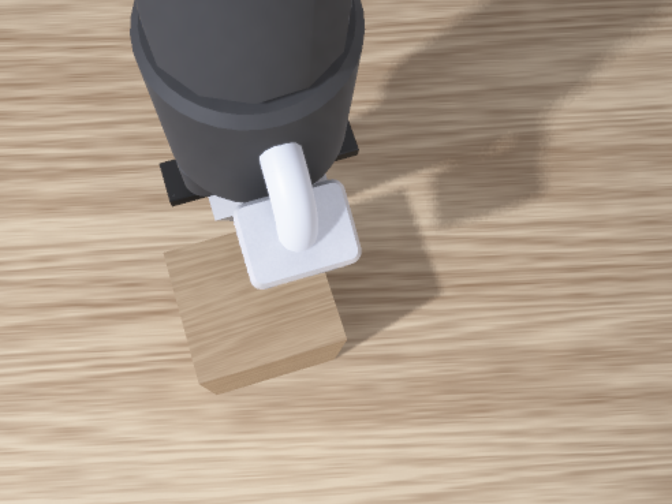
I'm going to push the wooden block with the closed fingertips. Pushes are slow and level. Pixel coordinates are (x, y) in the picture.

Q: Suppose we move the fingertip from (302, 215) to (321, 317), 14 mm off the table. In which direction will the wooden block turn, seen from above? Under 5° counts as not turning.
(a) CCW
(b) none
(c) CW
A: c
